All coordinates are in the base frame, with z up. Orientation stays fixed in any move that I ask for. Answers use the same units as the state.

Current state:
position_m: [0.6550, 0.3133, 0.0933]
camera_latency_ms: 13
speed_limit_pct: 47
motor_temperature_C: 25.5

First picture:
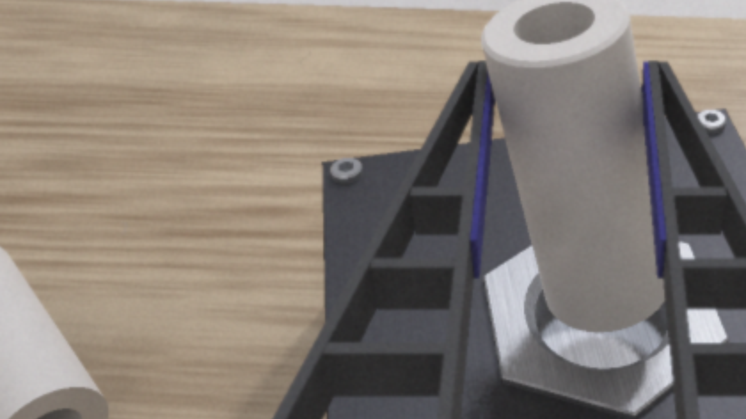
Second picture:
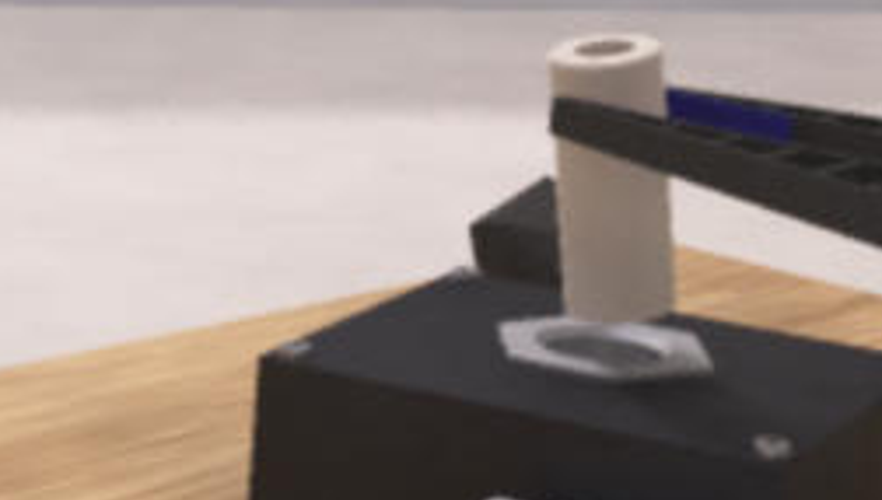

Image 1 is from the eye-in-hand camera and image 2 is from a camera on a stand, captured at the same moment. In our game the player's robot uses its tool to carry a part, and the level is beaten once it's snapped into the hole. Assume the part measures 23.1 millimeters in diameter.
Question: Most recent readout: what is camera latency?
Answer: 13 ms
